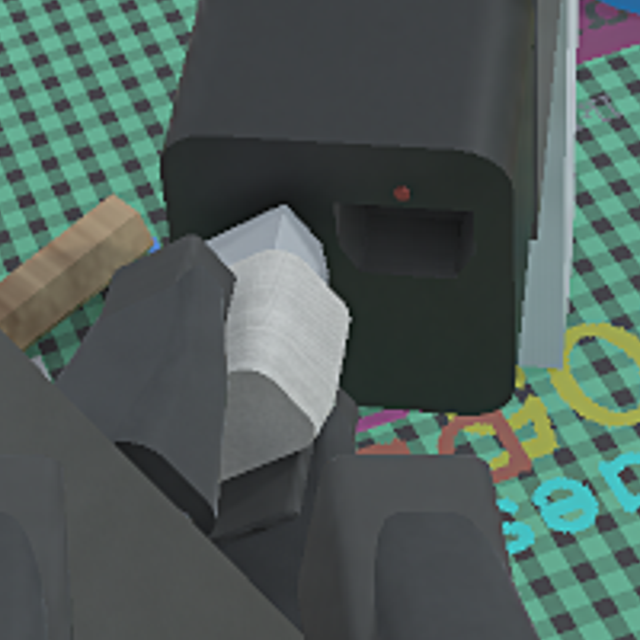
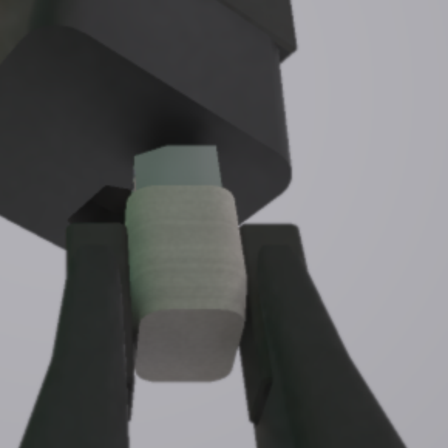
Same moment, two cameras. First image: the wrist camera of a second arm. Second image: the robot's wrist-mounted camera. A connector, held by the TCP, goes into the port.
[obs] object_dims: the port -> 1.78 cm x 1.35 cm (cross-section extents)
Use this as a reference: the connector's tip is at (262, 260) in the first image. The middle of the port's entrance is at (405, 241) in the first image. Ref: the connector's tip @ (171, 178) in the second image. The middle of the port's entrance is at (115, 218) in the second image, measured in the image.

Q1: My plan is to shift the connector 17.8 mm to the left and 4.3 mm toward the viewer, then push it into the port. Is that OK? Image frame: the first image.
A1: Not yet. That move goes the wrong way. Swing the connector's back end 7° away from the viewer, pivoting on its leading end. Turn it 34° clockwise, as seen from its back end. Move the connector 17.8 mm to the right and 4.3 mm toward the viewer. Then slide it straight in.
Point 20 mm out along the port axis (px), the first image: (387, 360)
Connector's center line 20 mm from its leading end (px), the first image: (238, 364)
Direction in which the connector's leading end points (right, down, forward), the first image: [0.26, -0.61, 0.75]
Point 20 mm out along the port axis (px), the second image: (107, 309)
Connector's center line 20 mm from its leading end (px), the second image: (181, 280)
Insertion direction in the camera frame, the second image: [0.10, -0.65, 0.75]
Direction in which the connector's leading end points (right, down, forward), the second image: [0.00, -0.71, 0.70]
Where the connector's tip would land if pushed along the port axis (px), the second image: (171, 162)
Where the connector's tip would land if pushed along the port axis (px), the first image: (267, 238)
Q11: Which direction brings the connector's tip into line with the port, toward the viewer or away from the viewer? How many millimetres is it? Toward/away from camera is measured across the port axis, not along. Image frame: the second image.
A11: 15.7 mm away
